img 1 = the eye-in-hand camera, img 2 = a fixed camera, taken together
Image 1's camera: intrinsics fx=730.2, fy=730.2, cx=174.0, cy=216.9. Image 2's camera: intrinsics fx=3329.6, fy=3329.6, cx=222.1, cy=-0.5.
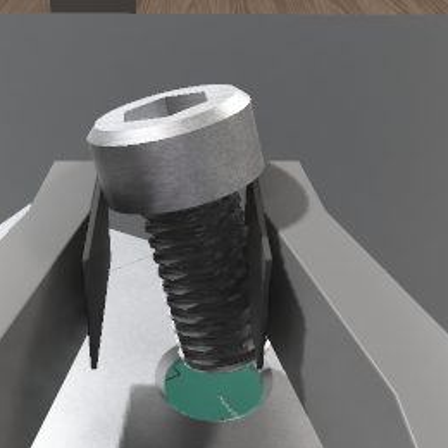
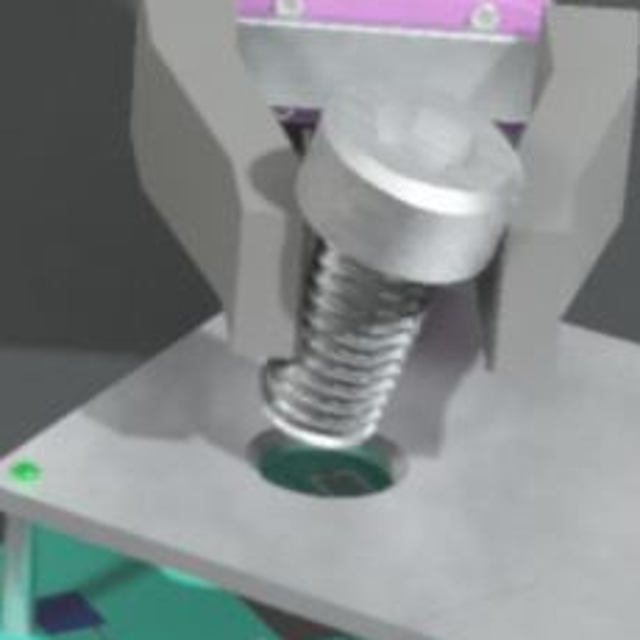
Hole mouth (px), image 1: (213, 376)
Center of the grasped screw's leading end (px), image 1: (226, 348)
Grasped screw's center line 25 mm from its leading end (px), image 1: (199, 241)
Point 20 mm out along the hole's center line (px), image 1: (216, 302)
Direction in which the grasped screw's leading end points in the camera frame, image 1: [0.24, 0.91, 0.34]
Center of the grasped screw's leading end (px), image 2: (314, 408)
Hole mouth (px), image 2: (327, 459)
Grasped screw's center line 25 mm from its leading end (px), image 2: (367, 282)
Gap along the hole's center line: 0.008 m
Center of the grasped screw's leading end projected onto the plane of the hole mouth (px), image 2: (310, 456)
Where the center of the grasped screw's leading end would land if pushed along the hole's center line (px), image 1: (225, 377)

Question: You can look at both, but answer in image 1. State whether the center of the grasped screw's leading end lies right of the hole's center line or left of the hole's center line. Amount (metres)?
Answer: 0.003 m right

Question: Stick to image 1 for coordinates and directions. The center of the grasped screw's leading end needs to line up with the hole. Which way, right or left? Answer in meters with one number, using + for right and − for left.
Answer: -0.003

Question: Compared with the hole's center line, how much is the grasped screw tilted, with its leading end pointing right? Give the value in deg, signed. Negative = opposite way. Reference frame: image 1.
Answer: 14.8

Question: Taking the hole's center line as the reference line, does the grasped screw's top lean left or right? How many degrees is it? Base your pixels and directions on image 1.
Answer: 14.8° left

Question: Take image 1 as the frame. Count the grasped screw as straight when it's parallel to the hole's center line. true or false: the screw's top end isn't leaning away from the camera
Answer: false

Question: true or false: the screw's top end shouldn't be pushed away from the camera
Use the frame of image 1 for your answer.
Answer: true
